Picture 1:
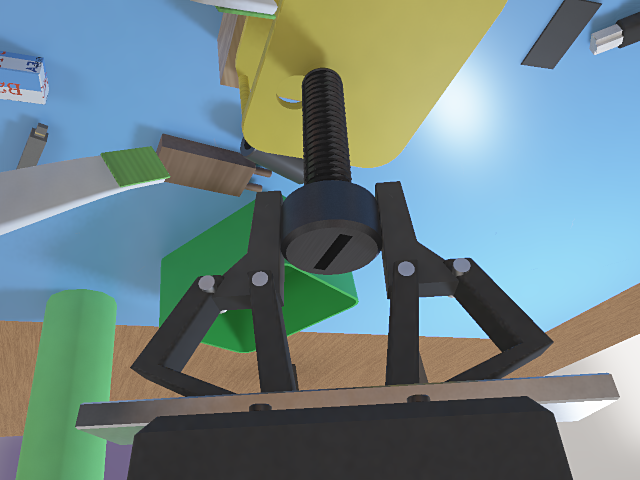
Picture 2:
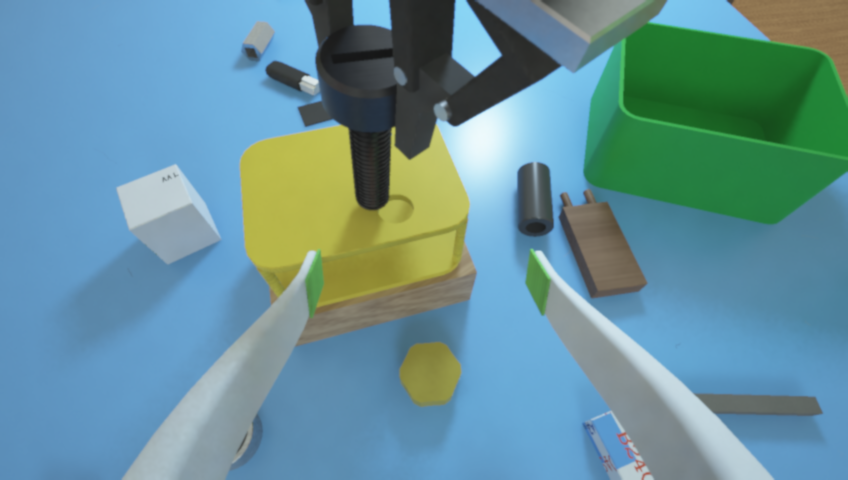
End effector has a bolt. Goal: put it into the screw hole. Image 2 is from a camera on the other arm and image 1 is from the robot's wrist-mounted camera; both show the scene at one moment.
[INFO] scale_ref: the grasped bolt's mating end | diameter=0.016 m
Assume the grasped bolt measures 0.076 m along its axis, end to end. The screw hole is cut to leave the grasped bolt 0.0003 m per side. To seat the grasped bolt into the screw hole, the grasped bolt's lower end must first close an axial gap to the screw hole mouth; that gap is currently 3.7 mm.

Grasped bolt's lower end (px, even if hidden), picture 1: (322, 83)
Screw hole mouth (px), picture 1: (296, 93)
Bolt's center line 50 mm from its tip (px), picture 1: (328, 185)
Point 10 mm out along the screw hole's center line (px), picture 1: (300, 109)
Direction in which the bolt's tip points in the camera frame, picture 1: [-0.04, -0.84, 0.54]
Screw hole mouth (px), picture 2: (395, 208)
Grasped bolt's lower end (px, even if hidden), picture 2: (372, 196)
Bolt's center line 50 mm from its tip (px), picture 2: (369, 118)
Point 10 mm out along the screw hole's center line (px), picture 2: (394, 195)
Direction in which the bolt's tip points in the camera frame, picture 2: [-0.10, 0.44, 0.89]
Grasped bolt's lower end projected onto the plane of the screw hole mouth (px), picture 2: (373, 201)
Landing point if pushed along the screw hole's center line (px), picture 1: (320, 77)
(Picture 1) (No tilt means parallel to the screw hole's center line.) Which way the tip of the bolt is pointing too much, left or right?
It points too much to the right.
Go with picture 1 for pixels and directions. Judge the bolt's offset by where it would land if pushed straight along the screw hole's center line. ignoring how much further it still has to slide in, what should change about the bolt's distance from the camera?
make it farther
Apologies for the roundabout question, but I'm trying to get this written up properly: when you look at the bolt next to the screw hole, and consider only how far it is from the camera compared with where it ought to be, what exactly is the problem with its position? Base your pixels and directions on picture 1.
It's too close to the camera
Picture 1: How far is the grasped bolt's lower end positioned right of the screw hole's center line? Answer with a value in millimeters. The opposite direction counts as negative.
10.5
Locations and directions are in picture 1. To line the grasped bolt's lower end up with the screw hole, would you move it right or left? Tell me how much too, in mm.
Left, 10.5 mm
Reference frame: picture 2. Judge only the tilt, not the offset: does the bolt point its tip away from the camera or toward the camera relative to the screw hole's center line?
Away
